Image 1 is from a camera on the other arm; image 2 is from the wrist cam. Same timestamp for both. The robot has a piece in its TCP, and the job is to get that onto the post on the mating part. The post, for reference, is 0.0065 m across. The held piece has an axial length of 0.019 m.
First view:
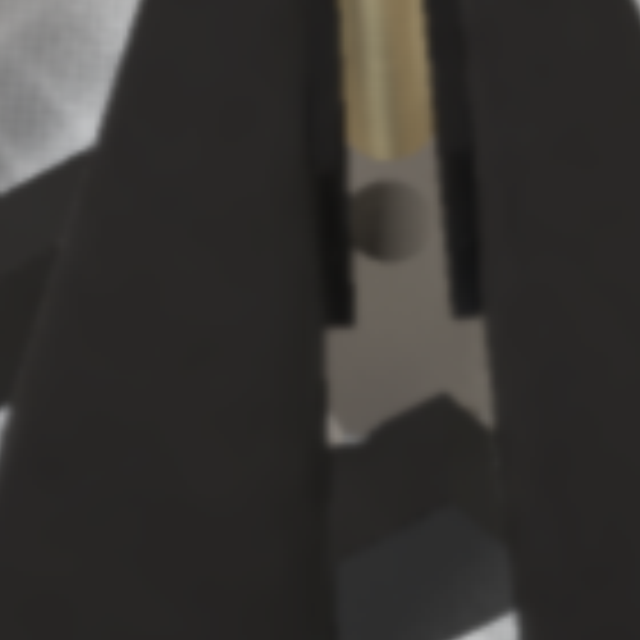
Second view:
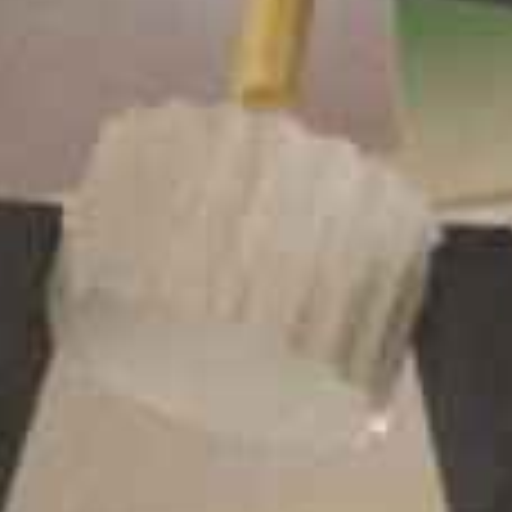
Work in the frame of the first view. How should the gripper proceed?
Tilt the piece's back end 5° right and 9° toward the camera, pivoting on its leading end. Shift the piece 1 mm right and 2 mm away from the camera. Then guide it straight on.
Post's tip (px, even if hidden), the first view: (390, 132)
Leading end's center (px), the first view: (388, 220)
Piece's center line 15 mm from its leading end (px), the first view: (379, 307)
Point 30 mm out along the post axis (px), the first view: (406, 360)
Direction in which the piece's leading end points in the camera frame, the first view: [0.05, -0.63, -0.78]
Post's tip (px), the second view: (264, 111)
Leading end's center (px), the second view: (270, 193)
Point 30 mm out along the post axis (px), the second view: (217, 414)
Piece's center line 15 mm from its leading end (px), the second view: (221, 335)
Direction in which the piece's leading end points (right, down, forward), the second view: [0.30, -0.90, 0.31]
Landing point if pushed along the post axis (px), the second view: (282, 111)
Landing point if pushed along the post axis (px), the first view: (383, 152)
